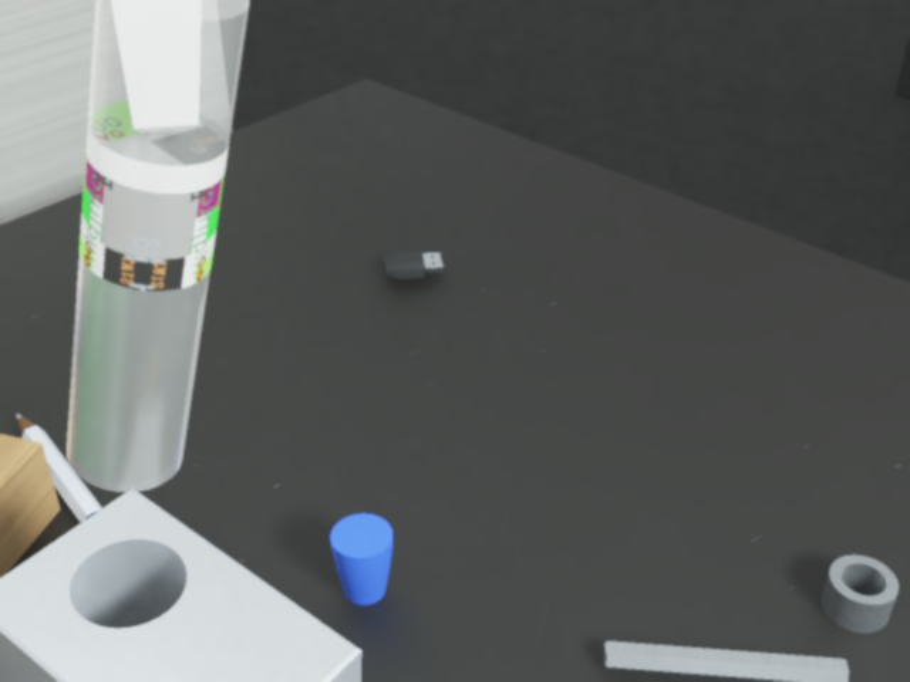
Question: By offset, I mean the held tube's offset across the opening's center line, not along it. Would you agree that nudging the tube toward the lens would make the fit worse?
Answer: No

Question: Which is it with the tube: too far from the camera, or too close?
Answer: Too far from the camera, 15.3 mm.

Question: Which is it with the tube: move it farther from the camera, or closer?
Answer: Move it closer to the camera, 15.3 mm.

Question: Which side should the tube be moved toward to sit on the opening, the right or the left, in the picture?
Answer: left

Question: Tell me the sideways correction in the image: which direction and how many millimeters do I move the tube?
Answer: Left, 4.3 mm

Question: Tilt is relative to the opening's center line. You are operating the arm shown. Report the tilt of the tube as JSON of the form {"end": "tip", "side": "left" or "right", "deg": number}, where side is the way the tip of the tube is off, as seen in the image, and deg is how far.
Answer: {"end": "tip", "side": "left", "deg": 10.7}
